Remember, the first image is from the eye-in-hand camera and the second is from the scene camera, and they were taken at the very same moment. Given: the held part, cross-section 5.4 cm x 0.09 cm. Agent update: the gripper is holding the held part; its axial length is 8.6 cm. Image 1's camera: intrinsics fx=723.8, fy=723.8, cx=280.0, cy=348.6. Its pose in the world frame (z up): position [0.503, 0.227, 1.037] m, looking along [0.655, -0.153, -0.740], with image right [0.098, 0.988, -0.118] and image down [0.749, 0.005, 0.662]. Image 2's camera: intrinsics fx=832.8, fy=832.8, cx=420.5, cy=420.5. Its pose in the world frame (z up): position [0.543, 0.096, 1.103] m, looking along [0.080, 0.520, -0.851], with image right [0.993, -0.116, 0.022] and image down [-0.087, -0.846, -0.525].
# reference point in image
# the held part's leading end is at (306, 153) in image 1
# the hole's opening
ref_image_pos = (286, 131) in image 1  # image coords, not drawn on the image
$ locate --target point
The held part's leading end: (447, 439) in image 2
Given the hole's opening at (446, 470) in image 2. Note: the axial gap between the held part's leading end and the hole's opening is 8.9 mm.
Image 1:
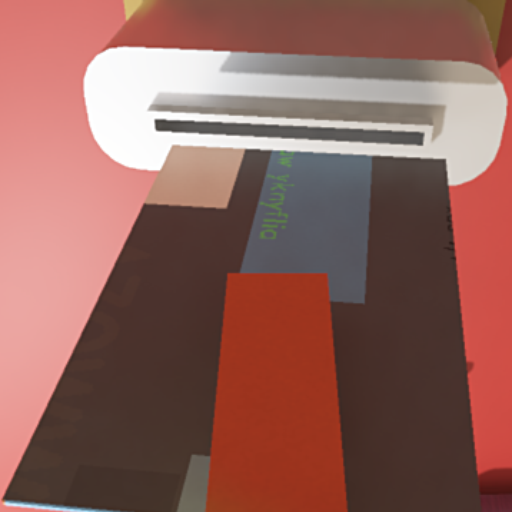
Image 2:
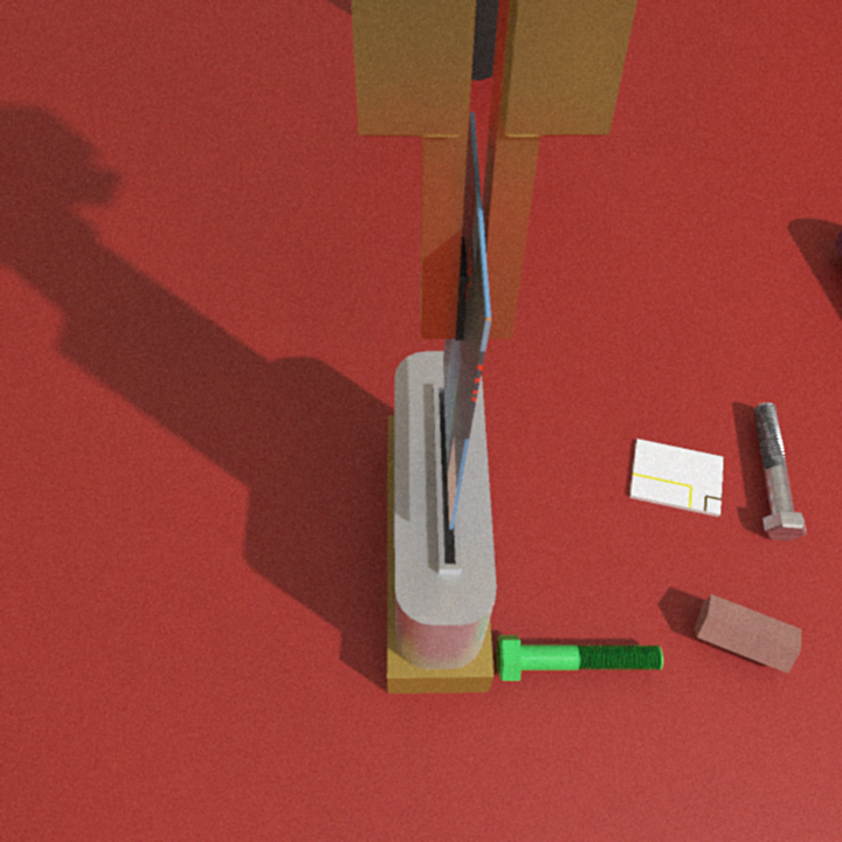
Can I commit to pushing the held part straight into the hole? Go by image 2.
No. Shift the held part 5 mm closer to the camera. Then guide it straight in.
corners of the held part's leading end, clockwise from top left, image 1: (178, 144), (438, 158), (438, 162), (179, 148)
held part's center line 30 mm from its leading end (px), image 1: (290, 239)
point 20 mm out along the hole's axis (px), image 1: (274, 179)
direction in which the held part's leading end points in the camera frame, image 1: [0.12, -0.68, 0.73]
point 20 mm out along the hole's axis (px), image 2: (450, 433)
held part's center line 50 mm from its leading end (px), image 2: (463, 325)
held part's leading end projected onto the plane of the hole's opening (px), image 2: (446, 454)
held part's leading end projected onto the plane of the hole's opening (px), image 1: (310, 133)
